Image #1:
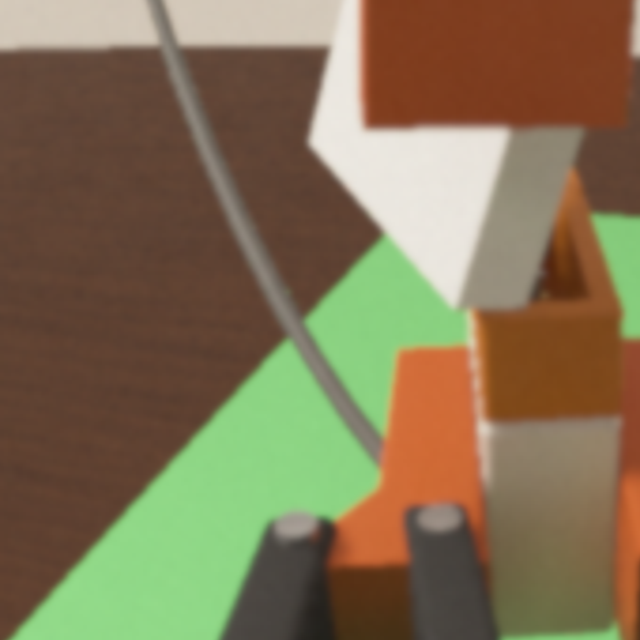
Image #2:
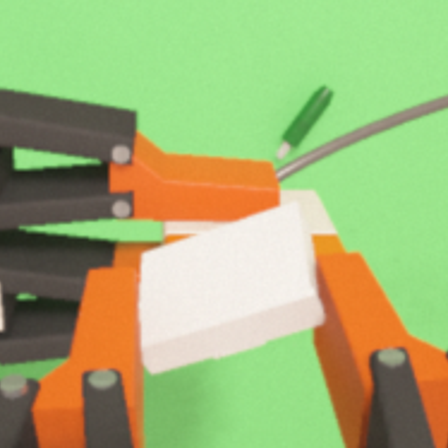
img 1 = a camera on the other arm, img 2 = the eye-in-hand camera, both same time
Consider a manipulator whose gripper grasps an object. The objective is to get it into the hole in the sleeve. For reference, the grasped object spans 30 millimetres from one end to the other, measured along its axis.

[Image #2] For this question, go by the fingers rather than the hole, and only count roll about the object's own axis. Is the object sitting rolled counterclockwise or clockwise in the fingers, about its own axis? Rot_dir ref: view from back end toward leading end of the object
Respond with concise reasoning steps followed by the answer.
Across its leading end, its midline runs from (150,264) to (303,213)
Square in the fingers, that would run from (142,241) to (307,237)
So it's rolled about 23° counterclockwise
=> Counterclockwise

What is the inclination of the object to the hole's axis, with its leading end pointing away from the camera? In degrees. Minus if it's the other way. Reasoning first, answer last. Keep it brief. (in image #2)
Leading end at (225,239)
20 mm back along its center line: (227,302)
If it were straight, that would be at (233,279)
The difference has a component of 22.1 px away from the camera
At about 4.09 px/mm, that's 22.1 / 4.09 = 5.4 mm
Its back end leans asin(5.4 / 20) = 16° that way, so its leading end points towards the camera
=> -16

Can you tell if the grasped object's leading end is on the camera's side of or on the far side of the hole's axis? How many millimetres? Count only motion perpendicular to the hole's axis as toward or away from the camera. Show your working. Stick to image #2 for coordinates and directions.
Image #2: leading end at (225,239), hole at (257,283)
Image #1: leading end at (407,219), hole at (533,231)
Let g be the gap along the axis, d the offset away from image #2's camera, and s the offset to the right in image #2
s ≈ -5.1 mm
In image #2 it looks -11.9 mm out along the axis: 0.49 g + 0.87 d + 0.02 s = -11.9
In image #1 it looks 1.5 mm out along the axis: 0.92 g + 0.13 d + 0.36 s = 1.5
Solving: g = 6.0 mm, d = -17.0 mm
=> 17.0 mm to the camera's side

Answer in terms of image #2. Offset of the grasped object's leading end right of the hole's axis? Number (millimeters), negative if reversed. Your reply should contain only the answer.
-5.1

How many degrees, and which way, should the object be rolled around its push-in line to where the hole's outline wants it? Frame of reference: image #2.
26° clockwise.

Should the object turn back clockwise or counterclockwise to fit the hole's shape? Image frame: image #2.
clockwise
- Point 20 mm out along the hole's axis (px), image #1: (530,71)
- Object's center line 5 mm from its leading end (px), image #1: (418,180)
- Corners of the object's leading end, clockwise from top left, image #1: (309,144), (371,147), (524,310), (453,311)
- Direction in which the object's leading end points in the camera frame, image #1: [-0.26, 0.84, 0.48]
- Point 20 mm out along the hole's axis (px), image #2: (268,325)
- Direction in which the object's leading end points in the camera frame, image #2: [0.03, -0.67, 0.74]
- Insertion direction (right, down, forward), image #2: [-0.02, -0.43, 0.90]
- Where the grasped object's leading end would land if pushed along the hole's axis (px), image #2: (222,229)
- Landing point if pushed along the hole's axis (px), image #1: (410,268)

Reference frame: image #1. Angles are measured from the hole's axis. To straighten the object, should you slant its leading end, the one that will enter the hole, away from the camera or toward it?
toward

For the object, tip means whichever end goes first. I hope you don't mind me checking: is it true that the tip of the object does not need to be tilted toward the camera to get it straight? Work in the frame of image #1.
No
